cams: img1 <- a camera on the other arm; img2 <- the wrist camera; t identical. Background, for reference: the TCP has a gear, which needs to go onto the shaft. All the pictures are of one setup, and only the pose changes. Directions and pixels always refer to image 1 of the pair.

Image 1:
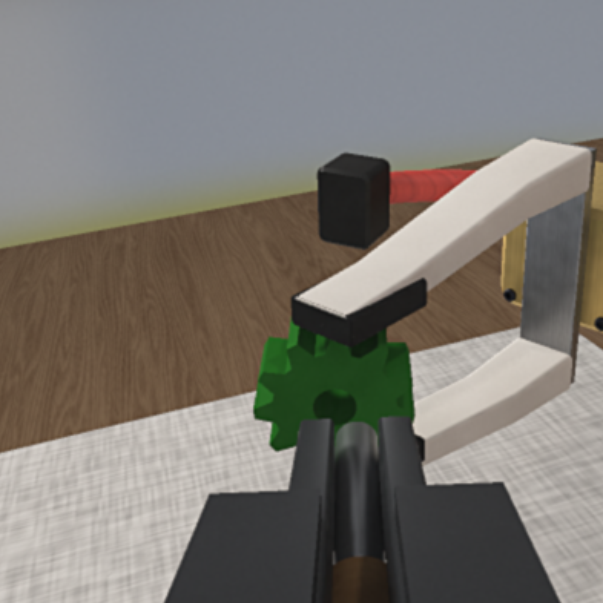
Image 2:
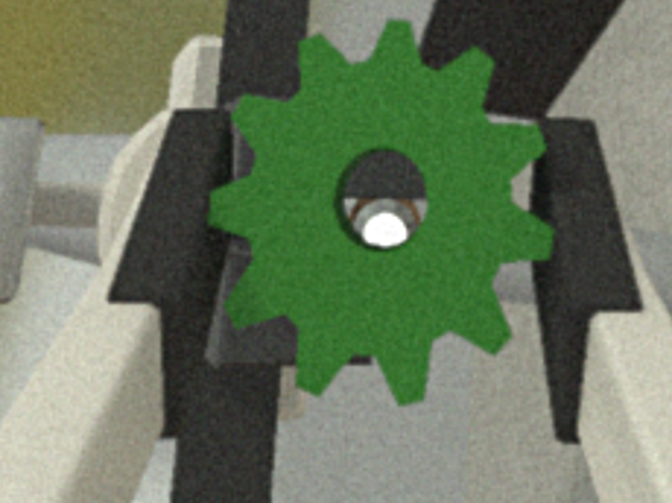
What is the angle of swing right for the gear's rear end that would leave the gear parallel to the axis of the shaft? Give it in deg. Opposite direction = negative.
-0.7
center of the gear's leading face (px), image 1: [334, 407]
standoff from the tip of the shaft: 11.9 mm

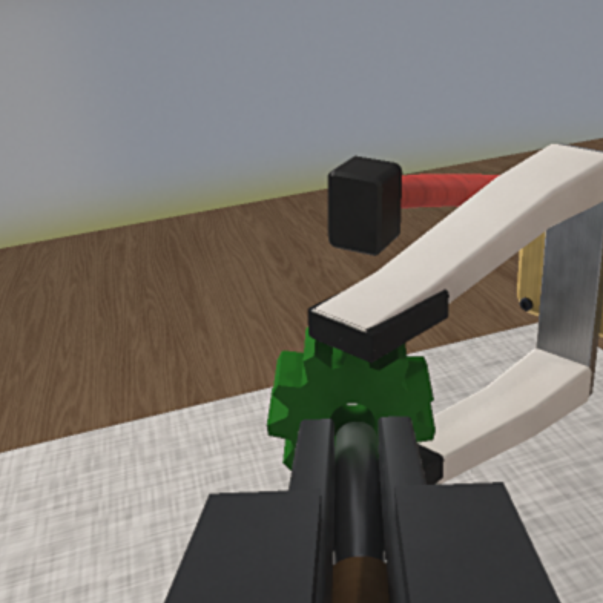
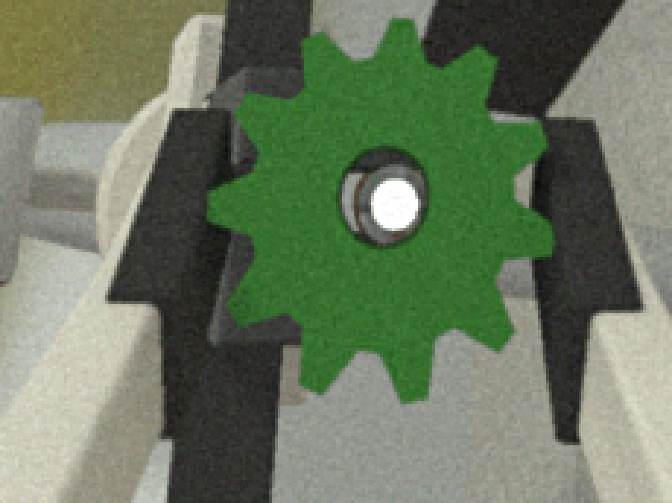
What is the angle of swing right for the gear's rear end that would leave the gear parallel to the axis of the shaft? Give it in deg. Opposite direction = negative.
0.0
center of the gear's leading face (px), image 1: [352, 423]
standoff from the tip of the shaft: 2.6 mm

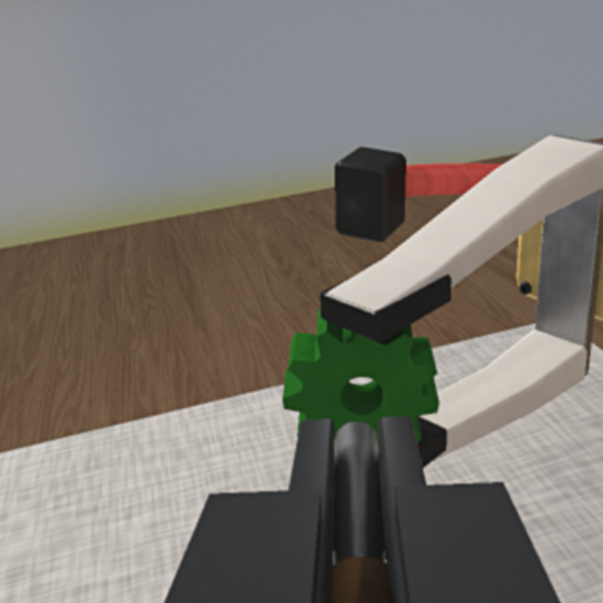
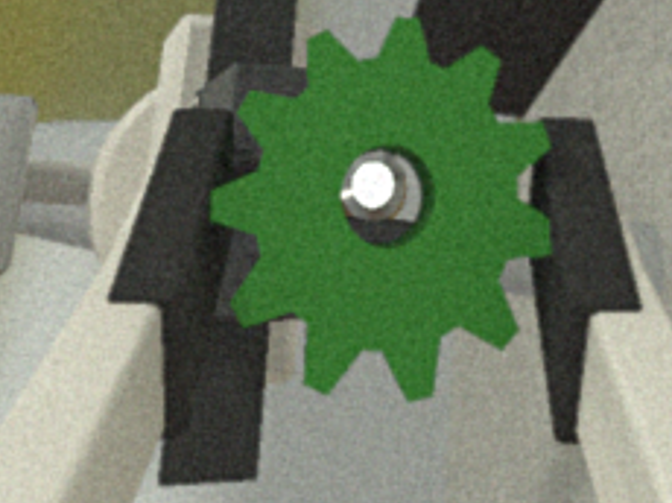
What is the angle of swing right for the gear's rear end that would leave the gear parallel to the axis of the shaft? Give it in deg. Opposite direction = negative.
+0.3
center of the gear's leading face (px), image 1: [361, 396]
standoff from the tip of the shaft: 18.0 mm

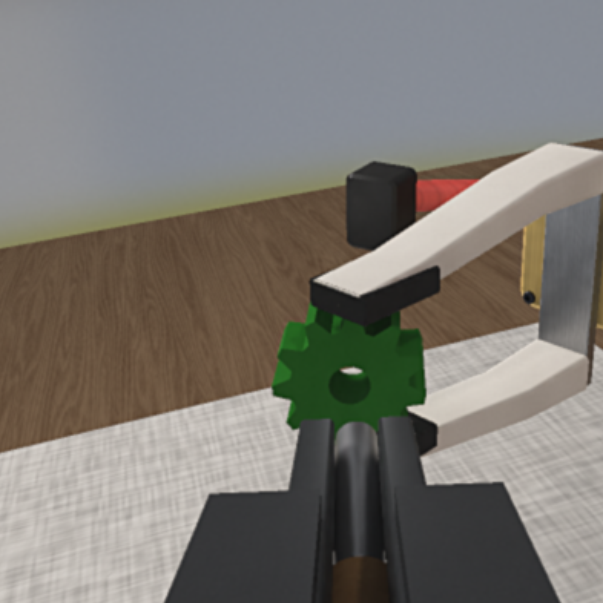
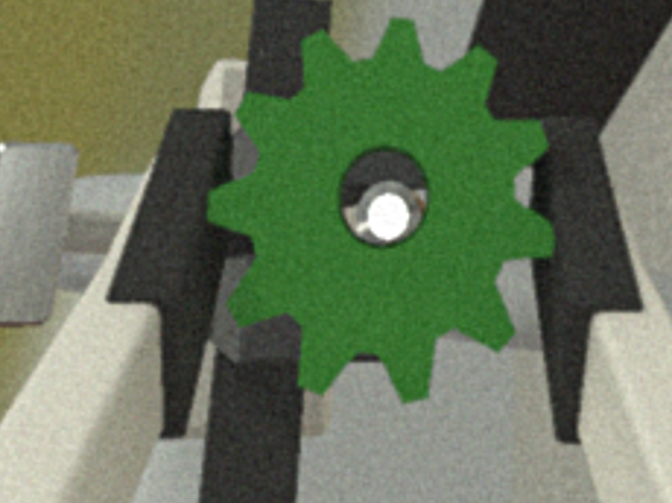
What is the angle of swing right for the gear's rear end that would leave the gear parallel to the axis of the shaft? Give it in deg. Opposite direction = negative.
-3.0
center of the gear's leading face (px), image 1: [349, 385]
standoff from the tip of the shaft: 22.2 mm
